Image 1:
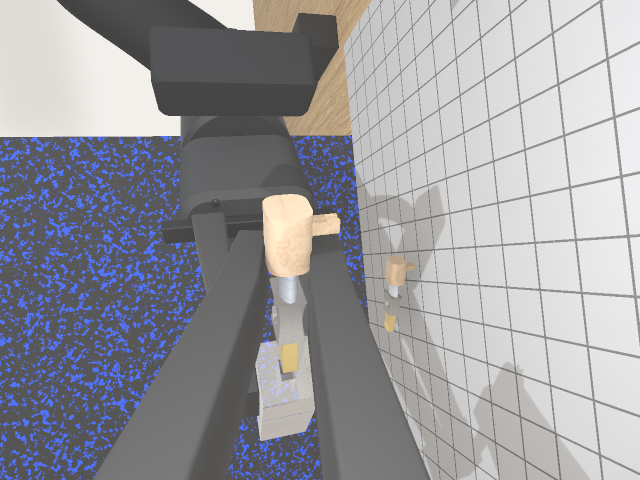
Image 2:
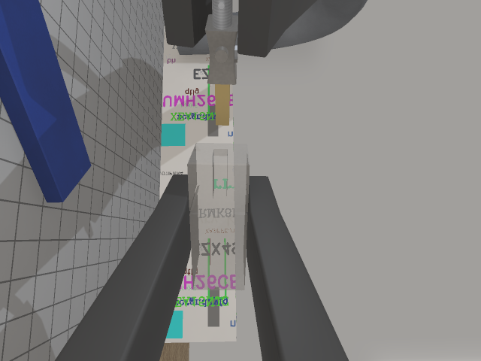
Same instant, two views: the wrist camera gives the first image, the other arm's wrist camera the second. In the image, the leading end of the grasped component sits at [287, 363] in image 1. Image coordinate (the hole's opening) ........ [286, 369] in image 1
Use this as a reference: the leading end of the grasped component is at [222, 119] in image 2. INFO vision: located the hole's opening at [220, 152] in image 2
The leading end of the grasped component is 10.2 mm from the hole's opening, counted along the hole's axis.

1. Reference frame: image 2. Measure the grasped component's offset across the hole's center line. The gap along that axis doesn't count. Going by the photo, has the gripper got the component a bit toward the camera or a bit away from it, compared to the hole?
A bit away from the camera, 1.9 mm.
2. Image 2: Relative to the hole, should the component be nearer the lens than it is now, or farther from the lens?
Nearer
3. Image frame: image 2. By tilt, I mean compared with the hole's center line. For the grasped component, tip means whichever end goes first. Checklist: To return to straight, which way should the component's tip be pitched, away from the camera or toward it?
The tip should be pitched 20° toward the camera.
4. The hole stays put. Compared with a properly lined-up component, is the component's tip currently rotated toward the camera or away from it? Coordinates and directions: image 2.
The tip is rotated 20° away from the camera.
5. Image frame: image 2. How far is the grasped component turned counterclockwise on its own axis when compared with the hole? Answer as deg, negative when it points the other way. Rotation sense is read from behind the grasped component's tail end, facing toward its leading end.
0
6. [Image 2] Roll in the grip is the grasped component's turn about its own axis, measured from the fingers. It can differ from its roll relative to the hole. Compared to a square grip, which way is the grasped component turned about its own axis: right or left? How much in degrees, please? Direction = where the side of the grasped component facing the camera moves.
14° right
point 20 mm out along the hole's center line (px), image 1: [291, 344]
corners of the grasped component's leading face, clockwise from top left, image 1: [279, 356], [292, 354], [296, 371], [283, 373]
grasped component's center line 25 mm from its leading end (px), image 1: [287, 301]
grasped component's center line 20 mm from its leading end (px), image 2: [222, 57]
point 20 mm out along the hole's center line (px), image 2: [220, 88]
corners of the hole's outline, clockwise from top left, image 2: [213, 148], [227, 149], [227, 156], [212, 155]
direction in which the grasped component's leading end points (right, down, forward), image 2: [-0.04, 0.72, 0.70]
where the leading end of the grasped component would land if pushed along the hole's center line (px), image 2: [222, 150]
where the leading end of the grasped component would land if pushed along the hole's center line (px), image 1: [285, 375]
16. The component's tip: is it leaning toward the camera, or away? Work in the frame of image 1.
toward
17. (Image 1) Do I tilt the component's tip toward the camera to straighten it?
No.
